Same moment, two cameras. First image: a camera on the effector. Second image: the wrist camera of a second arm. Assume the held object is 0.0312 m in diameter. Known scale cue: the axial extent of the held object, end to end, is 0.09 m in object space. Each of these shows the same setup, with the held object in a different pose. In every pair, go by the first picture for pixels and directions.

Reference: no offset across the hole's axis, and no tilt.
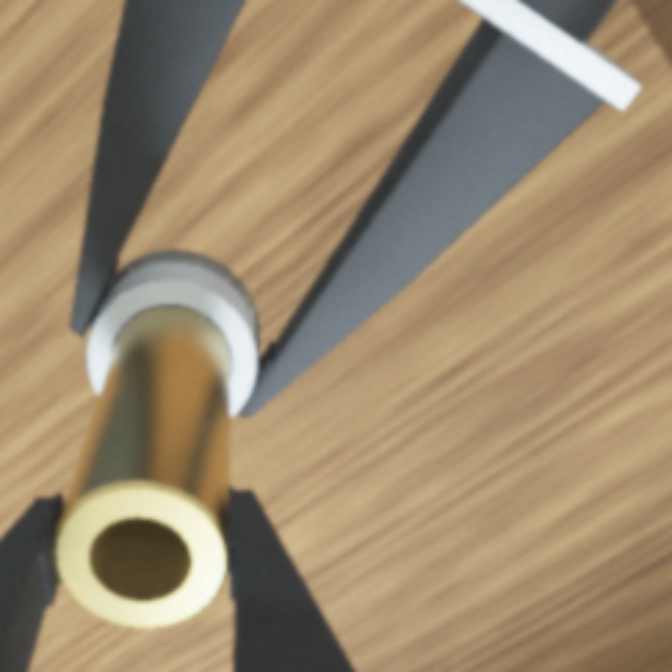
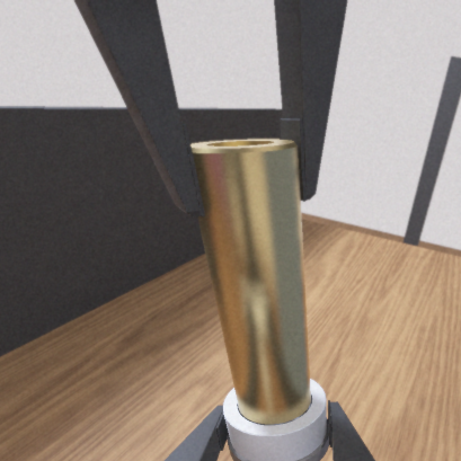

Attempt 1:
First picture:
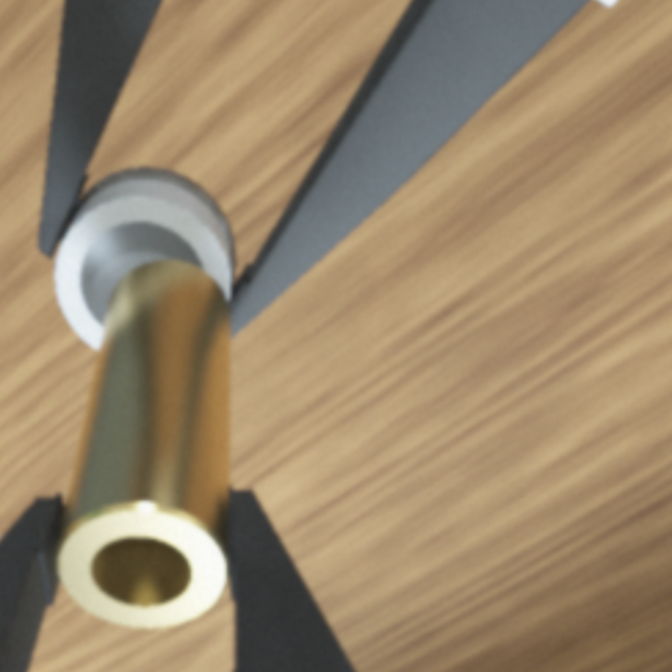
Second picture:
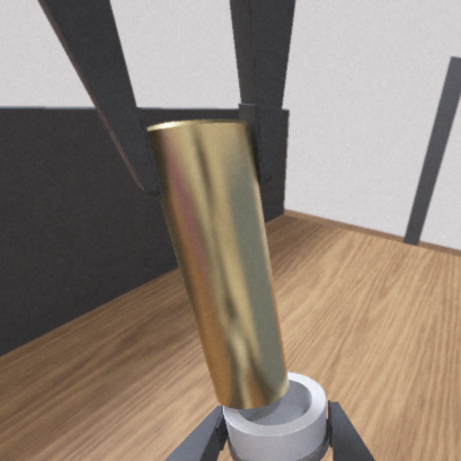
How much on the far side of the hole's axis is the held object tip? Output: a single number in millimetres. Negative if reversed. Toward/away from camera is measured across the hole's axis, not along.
+4.9

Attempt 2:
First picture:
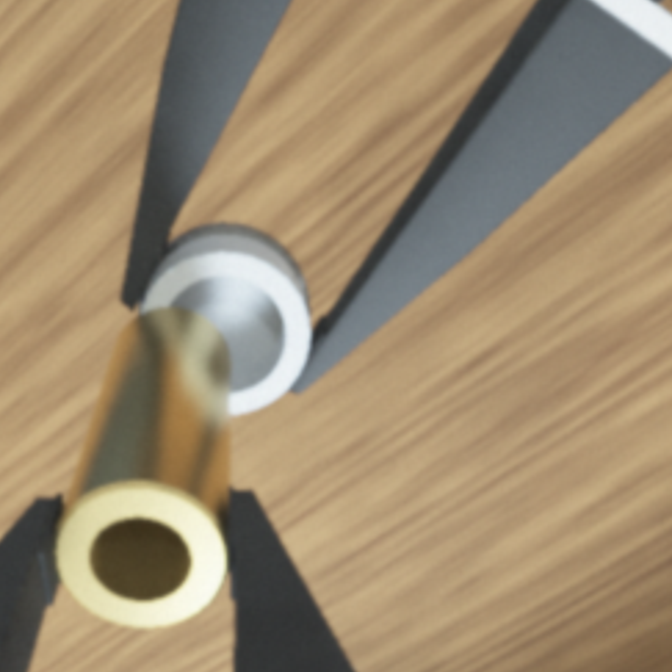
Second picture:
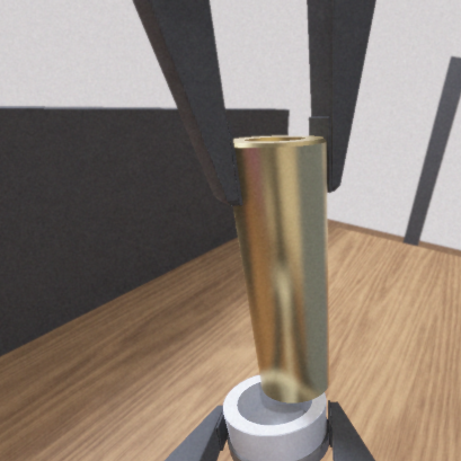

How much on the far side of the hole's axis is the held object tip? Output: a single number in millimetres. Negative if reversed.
+8.9

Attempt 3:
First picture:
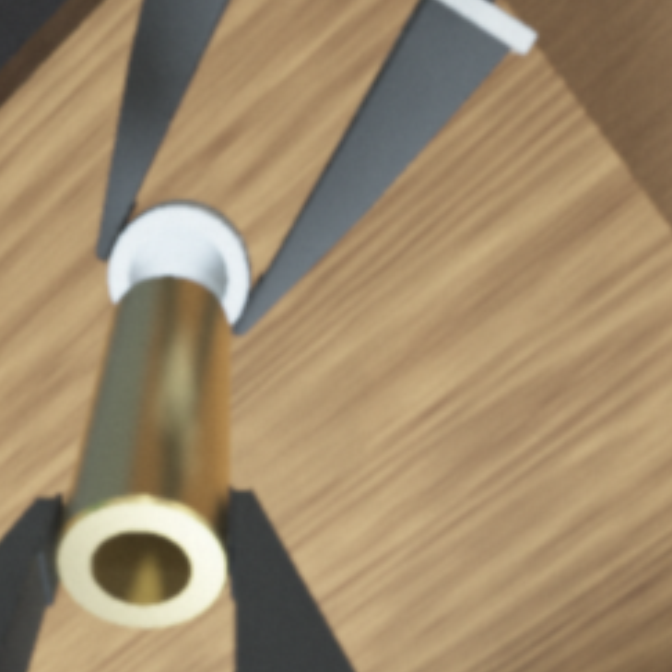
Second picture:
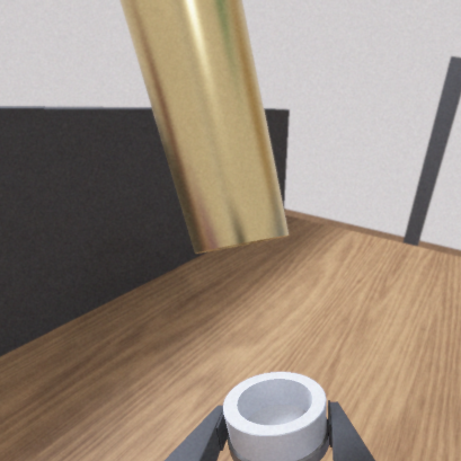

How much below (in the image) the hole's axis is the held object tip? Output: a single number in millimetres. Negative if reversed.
+5.3

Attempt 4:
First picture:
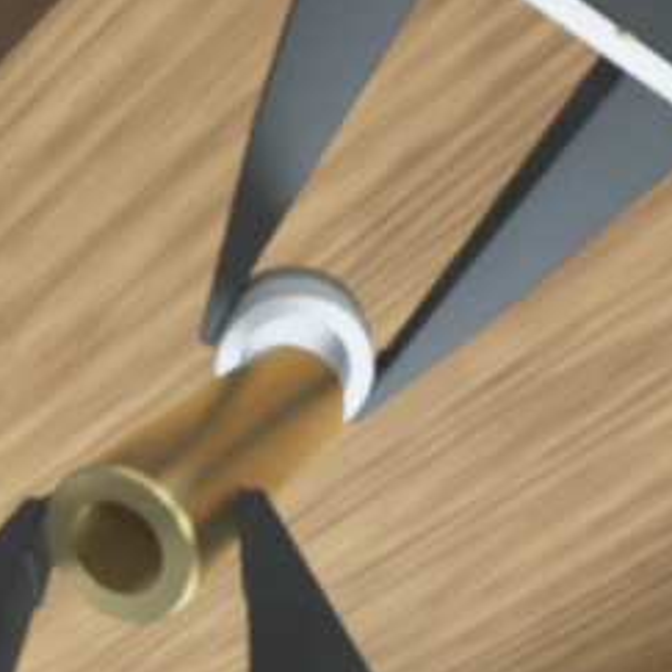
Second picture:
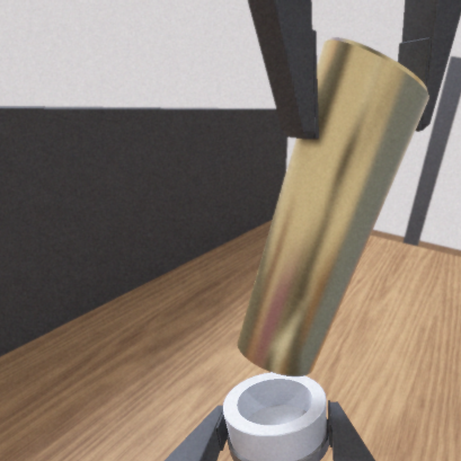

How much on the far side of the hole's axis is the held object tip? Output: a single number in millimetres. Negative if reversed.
-1.4
